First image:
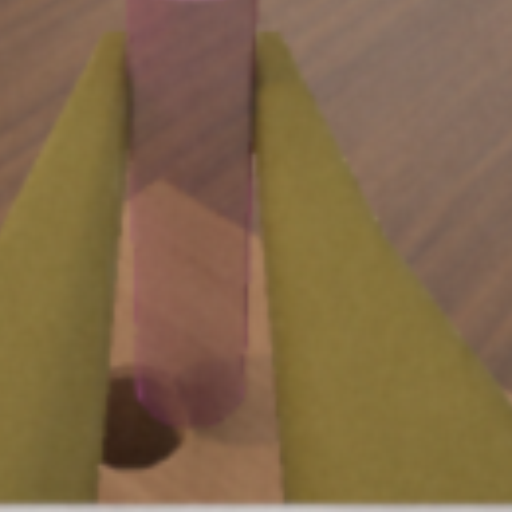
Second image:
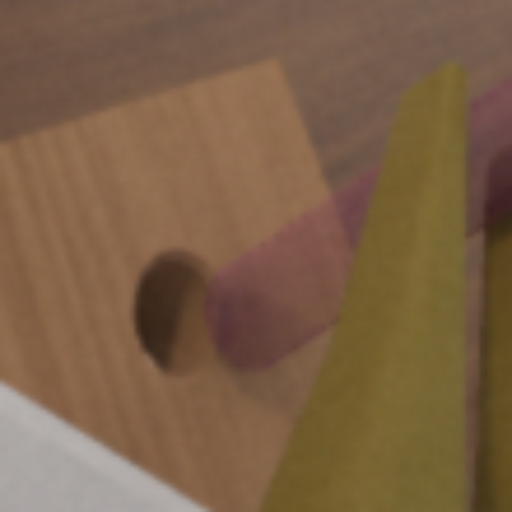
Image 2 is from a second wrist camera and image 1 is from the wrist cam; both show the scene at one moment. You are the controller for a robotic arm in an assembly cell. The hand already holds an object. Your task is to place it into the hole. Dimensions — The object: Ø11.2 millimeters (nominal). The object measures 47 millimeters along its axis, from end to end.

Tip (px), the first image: [191, 392]
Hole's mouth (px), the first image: [131, 416]
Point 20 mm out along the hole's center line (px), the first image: [127, 276]
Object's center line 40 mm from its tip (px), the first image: [192, 44]
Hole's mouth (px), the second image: [182, 314]
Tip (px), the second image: [238, 322]
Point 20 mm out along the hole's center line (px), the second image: [316, 245]
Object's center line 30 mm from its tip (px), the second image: [445, 186]
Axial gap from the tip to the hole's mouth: 1.7 mm
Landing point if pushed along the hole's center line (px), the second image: [227, 327]
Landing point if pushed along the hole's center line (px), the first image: [190, 403]
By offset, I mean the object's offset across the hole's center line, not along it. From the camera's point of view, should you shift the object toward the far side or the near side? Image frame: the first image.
The near side
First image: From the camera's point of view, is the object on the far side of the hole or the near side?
The far side
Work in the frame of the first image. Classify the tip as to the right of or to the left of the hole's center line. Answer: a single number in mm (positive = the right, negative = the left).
+6.1
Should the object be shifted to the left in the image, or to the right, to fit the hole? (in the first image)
It should be shifted to the left.
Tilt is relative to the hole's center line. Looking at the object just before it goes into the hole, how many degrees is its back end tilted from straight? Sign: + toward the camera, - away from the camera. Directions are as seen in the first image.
-7°
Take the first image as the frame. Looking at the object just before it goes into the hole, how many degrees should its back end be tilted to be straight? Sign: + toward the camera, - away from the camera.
+7°
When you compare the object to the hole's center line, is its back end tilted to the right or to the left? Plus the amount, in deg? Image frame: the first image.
0°
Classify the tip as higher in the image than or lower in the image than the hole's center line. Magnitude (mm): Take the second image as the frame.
Lower, 3.3 mm
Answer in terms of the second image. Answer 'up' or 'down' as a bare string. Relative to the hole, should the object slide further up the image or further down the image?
up
